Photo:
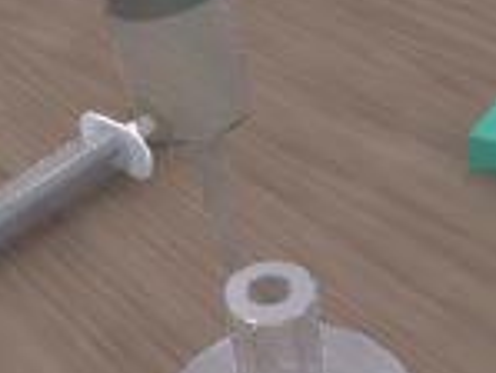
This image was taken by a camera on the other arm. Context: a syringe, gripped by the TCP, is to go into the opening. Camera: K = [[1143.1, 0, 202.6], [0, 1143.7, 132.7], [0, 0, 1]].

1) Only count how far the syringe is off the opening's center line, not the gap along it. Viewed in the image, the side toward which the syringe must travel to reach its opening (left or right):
Right

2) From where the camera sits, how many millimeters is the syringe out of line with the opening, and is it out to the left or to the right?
4.0 mm, to the left

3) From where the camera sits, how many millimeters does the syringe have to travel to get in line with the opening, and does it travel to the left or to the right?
4.0 mm, to the right

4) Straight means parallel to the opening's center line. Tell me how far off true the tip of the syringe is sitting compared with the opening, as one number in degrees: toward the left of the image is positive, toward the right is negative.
-4.5°

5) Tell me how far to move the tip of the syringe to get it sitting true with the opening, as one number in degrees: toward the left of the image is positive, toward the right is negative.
4.5°

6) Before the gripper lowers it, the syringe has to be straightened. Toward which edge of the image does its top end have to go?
Right

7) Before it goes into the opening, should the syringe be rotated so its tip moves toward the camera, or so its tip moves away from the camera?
It should be rotated so its tip moves away from the camera.

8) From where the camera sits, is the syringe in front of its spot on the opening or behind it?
in front

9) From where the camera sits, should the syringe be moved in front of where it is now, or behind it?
behind
